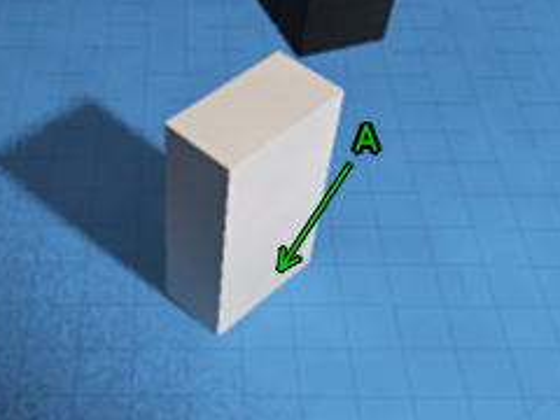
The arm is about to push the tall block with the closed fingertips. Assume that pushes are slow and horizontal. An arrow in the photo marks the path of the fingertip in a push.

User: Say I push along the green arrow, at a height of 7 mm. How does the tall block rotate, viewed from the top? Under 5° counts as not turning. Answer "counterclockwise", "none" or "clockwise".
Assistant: clockwise
